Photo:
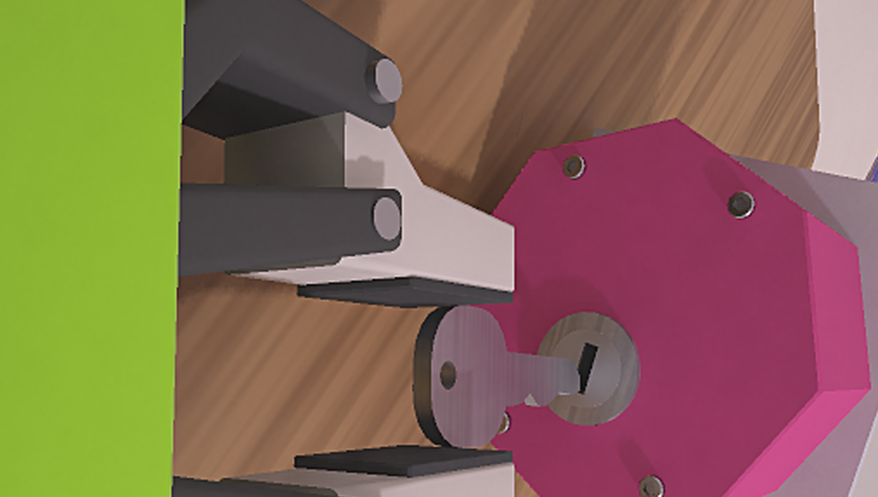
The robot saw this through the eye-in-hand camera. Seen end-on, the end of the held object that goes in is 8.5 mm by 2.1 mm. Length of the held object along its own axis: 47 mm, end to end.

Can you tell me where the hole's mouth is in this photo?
(584, 368)

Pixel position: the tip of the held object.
(574, 383)

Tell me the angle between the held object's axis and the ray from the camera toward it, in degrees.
26°

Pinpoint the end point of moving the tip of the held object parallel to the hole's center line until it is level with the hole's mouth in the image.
(579, 383)

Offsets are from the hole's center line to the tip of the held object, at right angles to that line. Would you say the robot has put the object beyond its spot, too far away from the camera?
Yes

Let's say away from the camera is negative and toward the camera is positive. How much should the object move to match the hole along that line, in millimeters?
+1.1 mm

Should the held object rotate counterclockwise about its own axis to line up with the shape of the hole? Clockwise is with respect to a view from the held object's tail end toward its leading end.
No

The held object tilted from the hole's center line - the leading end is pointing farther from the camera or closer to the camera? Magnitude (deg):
Farther, 1°

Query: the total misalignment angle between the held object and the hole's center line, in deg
2°
